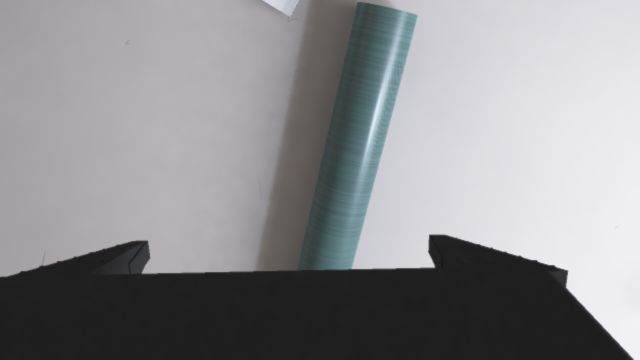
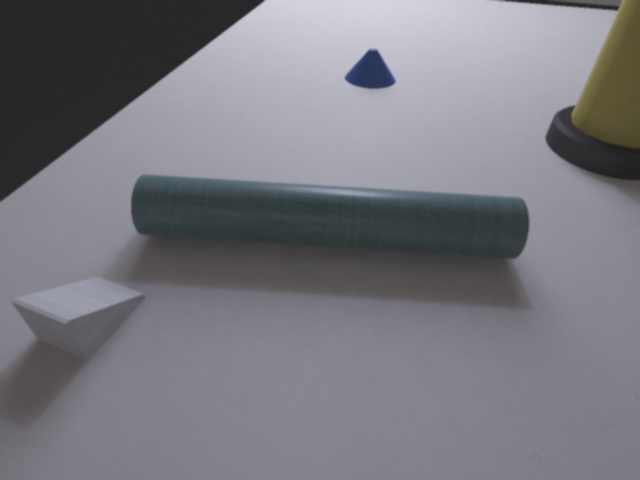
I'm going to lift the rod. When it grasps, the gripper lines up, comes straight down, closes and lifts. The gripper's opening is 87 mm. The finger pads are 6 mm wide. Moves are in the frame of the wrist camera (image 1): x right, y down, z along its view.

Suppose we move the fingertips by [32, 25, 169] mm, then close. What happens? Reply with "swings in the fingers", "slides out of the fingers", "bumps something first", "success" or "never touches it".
success

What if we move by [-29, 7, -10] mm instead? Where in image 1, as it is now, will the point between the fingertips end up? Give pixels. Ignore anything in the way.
[188, 273]

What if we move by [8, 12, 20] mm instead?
[314, 274]
